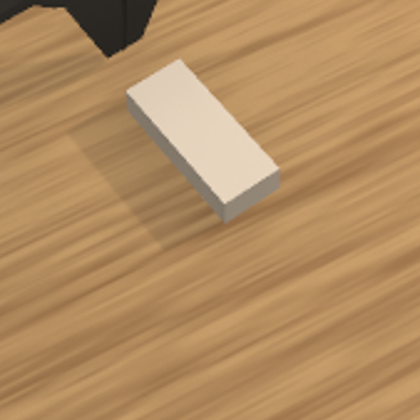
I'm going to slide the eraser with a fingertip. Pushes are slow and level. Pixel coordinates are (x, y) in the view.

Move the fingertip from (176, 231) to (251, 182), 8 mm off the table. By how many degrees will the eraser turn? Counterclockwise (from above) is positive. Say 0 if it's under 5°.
32
